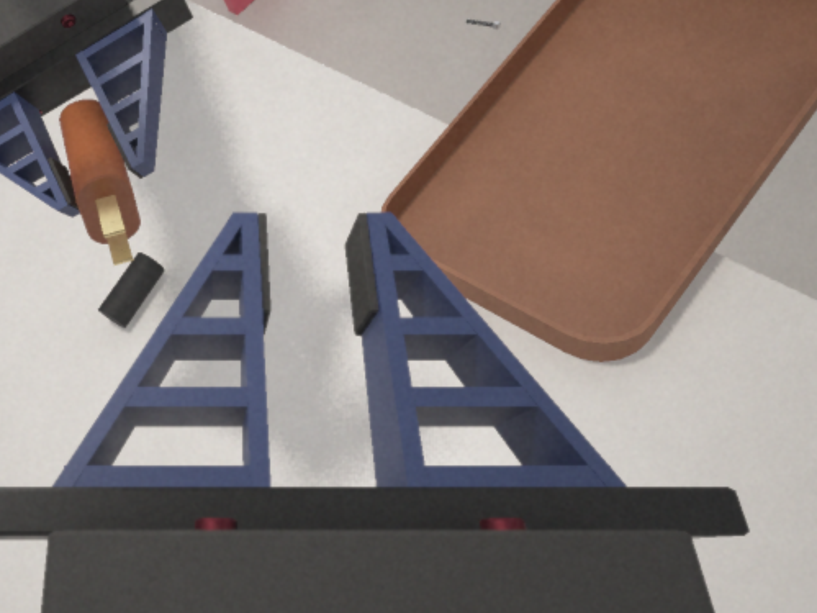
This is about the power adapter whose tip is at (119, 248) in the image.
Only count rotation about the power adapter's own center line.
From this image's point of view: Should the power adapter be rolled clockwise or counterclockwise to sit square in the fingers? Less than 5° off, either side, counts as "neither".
Counterclockwise
